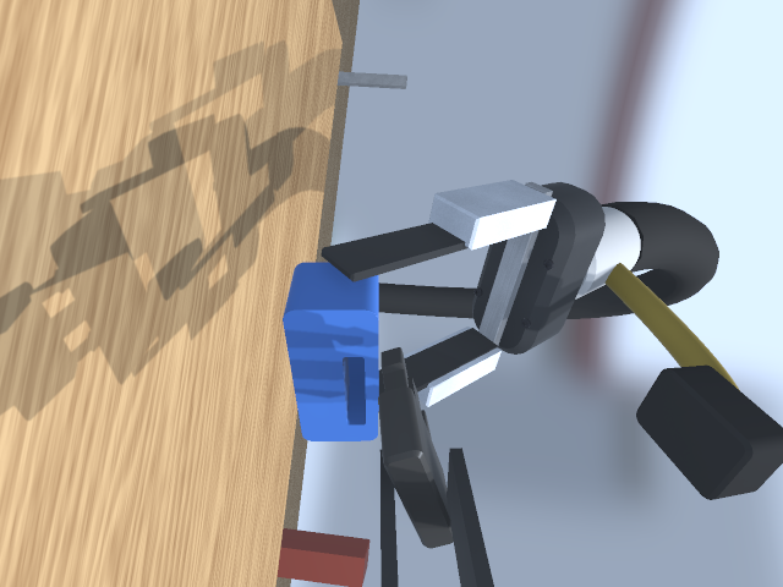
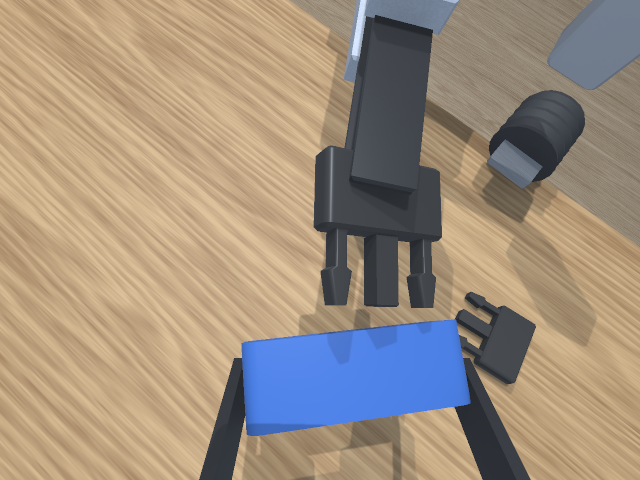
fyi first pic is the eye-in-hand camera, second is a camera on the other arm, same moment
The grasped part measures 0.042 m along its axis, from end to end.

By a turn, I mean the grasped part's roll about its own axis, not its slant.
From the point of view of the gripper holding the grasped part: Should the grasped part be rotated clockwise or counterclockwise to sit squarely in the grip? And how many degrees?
Clockwise, 17.0°
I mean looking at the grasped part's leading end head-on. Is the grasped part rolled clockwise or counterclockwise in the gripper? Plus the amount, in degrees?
Clockwise, 17.0°
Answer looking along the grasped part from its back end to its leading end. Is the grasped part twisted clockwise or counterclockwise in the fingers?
Counterclockwise
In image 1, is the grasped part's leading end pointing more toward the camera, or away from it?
Away
